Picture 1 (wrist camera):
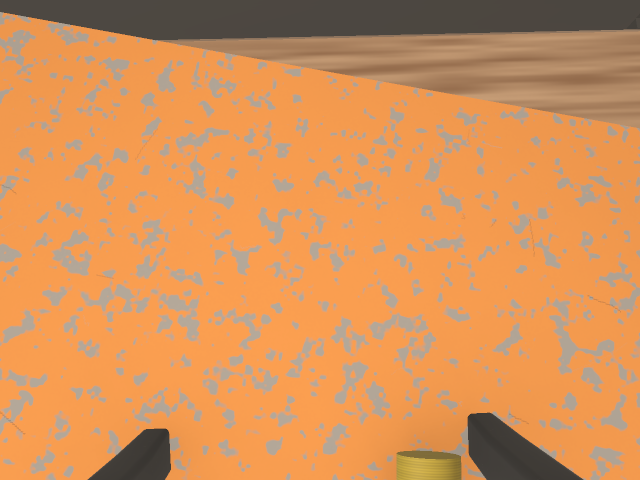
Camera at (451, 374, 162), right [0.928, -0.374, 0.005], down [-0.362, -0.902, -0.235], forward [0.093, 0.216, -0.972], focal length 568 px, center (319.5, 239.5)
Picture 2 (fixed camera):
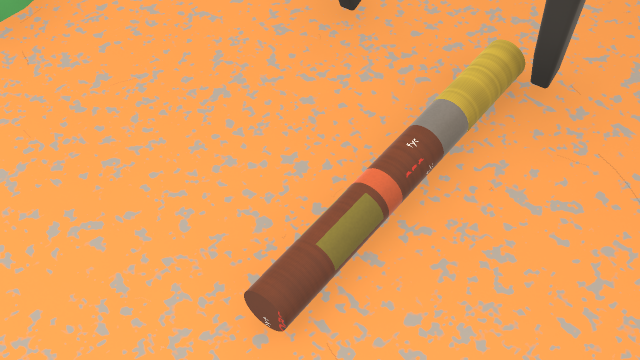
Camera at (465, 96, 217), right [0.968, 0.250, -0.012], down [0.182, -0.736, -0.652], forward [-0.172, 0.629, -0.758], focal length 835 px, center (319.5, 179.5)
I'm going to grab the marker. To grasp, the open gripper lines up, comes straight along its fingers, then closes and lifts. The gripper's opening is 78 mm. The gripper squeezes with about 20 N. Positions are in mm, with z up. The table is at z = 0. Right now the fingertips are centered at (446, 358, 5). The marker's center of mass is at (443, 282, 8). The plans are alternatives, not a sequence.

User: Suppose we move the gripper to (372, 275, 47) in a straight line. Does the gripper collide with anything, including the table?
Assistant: Yes.

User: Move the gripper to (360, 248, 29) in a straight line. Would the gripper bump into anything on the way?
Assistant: Yes

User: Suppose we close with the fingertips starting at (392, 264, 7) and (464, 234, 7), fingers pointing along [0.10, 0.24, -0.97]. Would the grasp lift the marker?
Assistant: Yes

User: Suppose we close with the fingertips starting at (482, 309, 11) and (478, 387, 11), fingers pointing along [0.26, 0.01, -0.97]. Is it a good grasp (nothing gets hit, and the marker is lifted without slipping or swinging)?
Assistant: No.

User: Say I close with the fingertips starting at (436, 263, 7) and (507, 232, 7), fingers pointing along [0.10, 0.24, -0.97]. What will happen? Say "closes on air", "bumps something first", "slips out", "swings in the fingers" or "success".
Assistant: bumps something first

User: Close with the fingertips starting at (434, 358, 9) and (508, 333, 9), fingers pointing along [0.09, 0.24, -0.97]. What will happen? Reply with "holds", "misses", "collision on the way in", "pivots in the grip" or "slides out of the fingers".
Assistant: holds

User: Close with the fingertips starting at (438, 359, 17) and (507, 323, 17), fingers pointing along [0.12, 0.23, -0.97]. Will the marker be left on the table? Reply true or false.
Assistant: true

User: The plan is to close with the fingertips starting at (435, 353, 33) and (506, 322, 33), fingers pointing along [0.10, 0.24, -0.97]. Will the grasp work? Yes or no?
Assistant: No

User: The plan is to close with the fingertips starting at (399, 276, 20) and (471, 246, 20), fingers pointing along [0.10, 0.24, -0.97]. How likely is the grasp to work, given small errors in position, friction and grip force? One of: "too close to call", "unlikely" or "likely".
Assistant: unlikely

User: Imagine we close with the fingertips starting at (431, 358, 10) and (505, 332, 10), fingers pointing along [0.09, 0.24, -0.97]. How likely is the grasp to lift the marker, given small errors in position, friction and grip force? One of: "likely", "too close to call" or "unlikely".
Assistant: likely
